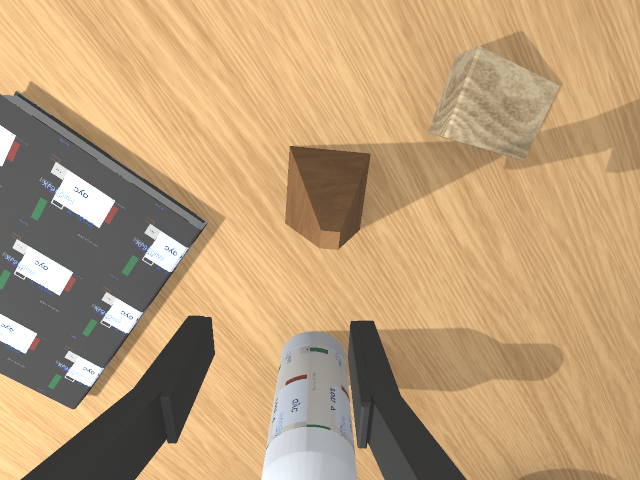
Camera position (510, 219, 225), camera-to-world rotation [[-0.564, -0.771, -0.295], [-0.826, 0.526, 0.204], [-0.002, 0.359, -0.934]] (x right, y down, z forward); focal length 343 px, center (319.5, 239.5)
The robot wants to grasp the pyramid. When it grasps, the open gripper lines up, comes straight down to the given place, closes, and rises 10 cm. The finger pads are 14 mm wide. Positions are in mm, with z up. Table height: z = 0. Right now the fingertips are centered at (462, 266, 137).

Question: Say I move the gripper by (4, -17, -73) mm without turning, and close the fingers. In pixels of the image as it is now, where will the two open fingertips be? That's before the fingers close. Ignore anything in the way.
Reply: (277, 223) and (362, 226)

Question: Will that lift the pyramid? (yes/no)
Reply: yes
